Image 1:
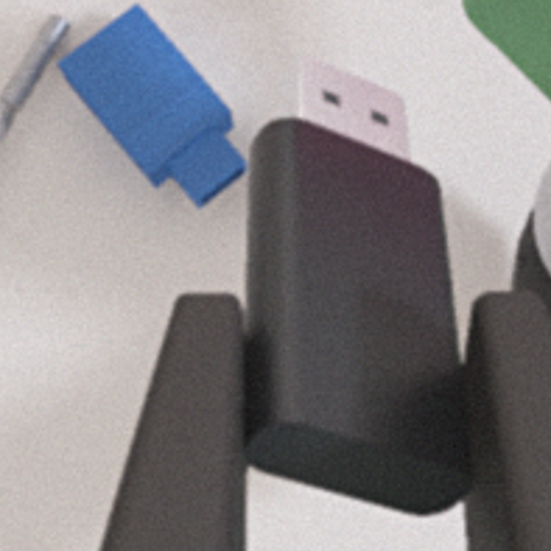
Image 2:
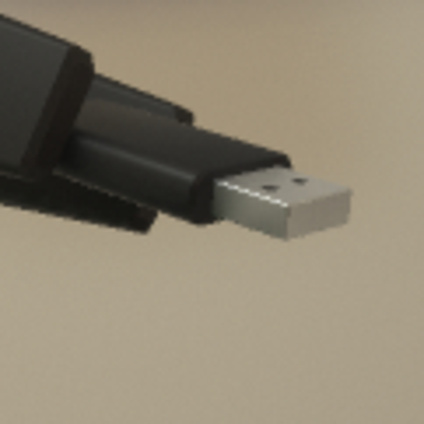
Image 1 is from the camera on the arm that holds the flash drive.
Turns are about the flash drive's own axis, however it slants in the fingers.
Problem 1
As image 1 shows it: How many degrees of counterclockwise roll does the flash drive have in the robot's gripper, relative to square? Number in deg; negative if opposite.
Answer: -28
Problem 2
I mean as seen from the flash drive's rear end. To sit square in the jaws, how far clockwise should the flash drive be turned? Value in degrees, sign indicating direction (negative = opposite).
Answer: -28
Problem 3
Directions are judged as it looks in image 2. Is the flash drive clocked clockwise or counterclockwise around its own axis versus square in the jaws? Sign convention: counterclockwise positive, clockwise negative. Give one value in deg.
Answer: 28
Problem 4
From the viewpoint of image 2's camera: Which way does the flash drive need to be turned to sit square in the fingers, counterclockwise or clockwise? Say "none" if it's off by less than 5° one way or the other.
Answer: clockwise
